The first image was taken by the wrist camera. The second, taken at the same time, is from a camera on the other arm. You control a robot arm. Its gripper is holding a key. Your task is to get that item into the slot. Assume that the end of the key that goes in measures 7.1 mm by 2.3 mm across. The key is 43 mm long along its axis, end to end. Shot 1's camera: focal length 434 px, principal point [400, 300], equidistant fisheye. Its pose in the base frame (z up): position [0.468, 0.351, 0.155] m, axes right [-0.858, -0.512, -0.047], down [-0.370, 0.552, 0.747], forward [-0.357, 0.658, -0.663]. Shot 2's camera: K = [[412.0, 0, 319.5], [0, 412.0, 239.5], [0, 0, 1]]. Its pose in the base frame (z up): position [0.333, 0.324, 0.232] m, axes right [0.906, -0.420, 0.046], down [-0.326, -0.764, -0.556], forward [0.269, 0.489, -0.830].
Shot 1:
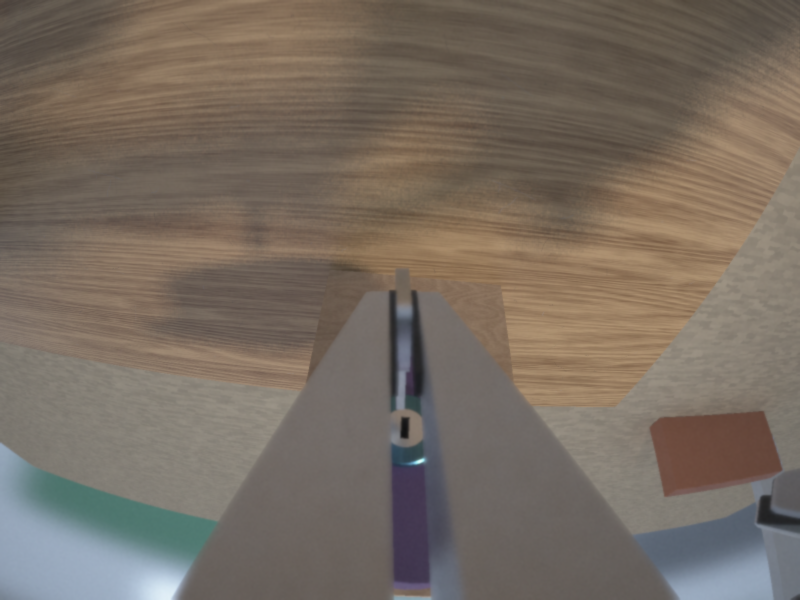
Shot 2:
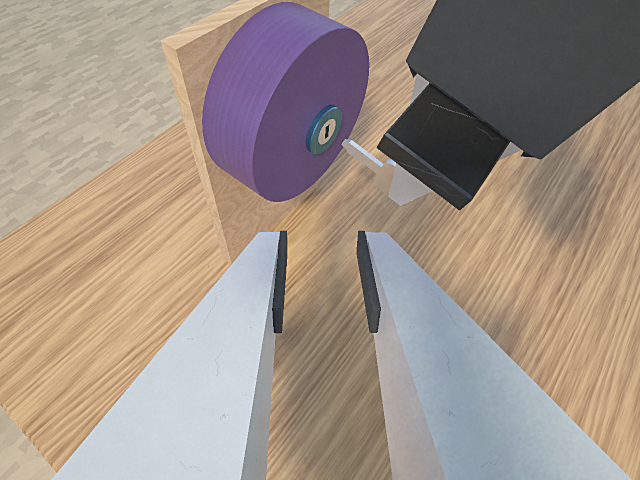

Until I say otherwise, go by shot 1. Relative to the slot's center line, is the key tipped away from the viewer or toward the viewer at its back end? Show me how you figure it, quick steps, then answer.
Tip at [399, 407]
30 mm back along its center line: [402, 327]
If it were straight, that would be at [409, 350]
The difference has a component of 23.0 px away from the viewer
At about 3.25 px/mm, that's 23.0 / 3.25 = 7.1 mm
Its back end leans asin(7.1 / 30) = 14° that way, so its tip points toward the viewer
So: Away
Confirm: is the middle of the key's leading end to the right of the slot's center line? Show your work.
Tip at [399, 407], slot at [404, 427]
Gap along the axis ≈ 8.4 mm
Pushed straight in, it lands at [397, 419]
Its miss has a component of 8.6 px to the left
Scale that way ≈ 3.2 px/mm
Offset = 8.6 / 3.2 = 2.7 mm
So: No
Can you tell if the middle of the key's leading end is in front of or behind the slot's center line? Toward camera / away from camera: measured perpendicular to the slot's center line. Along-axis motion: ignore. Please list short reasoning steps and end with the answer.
Shot 1: tip at [399, 407], slot at [404, 427]
Shot 2: tip at [343, 141], slot at [327, 131]
Let g be the gap along the axis, d the offset away from shot 1's camera, and s the offset to the right in shot 1
s ≈ -2.7 mm
In shot 1 it looks 5.8 mm out along the axis: 0.42 g + 0.91 d + 0.02 s = 5.8
In shot 2 it looks 9.1 mm out along the axis: 0.9 g + 0.28 d - 0.33 s = 9.1
Solving: g = 8.3 mm, d = 2.6 mm
So: Behind
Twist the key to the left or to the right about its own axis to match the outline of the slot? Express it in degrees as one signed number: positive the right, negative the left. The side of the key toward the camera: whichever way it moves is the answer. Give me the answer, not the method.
-3
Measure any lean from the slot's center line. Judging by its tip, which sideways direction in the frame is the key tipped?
Right
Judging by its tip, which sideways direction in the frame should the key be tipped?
Left
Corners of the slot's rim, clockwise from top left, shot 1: [400, 416], [409, 417], [408, 439], [399, 438]
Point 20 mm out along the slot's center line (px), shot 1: [411, 397]
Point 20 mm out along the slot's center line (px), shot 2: [360, 151]
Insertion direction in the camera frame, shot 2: [-0.78, -0.54, 0.32]
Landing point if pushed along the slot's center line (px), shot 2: [329, 133]
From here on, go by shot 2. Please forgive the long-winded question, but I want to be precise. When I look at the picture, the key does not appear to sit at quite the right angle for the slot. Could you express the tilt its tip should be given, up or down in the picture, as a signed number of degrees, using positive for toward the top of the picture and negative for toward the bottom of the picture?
-7°
